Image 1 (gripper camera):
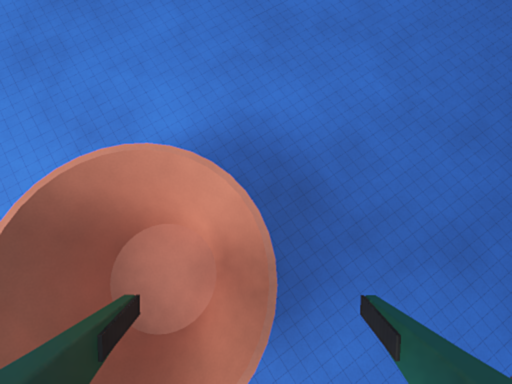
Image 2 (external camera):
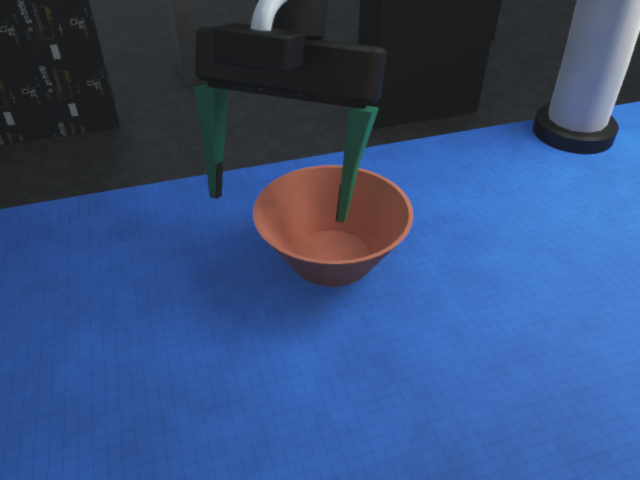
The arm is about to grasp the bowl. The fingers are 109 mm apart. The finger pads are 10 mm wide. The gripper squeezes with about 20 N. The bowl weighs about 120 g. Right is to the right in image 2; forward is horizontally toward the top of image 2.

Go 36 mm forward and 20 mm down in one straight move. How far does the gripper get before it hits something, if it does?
About 30 mm
